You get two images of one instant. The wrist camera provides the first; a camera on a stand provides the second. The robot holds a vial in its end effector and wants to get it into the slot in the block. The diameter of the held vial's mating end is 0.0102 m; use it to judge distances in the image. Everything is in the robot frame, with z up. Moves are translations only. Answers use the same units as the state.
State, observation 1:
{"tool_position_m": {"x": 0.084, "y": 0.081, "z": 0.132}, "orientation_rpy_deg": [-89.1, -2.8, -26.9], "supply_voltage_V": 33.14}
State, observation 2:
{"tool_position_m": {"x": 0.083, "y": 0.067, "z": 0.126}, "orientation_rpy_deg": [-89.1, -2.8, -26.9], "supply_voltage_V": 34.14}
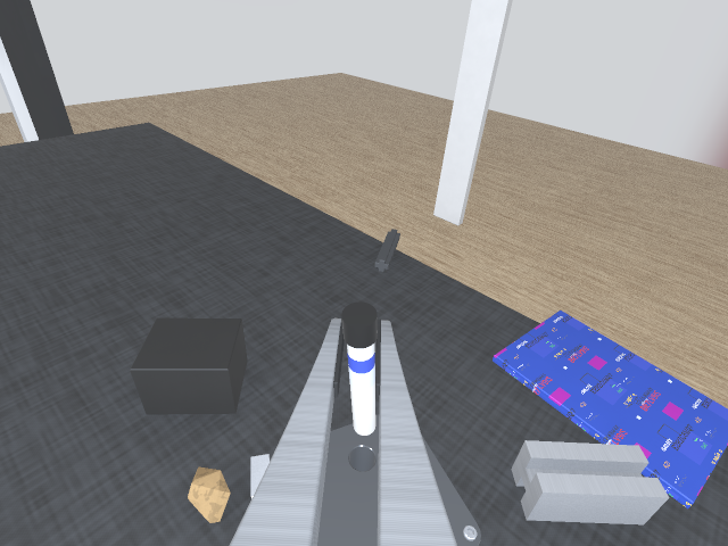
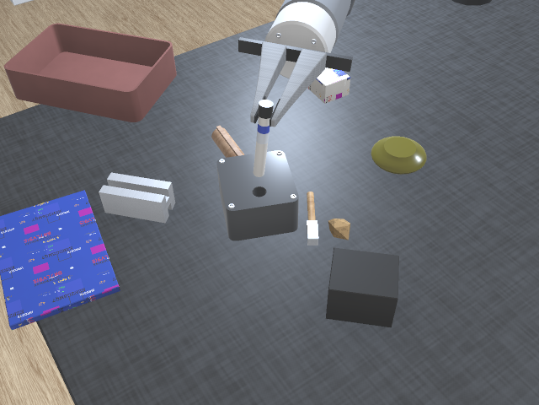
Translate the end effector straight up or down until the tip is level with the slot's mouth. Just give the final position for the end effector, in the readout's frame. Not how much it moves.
{"x": 0.083, "y": 0.067, "z": 0.102}
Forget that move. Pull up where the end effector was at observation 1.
{"x": 0.084, "y": 0.081, "z": 0.132}
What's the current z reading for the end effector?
0.126
